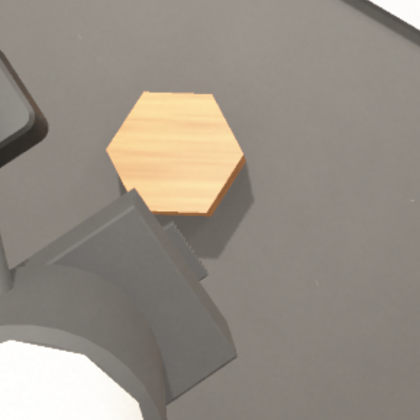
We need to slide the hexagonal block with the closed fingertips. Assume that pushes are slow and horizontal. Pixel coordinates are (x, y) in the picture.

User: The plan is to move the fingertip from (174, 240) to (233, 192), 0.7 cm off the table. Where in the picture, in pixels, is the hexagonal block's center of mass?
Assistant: (178, 155)

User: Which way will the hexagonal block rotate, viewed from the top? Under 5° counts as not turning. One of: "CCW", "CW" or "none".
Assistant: CCW
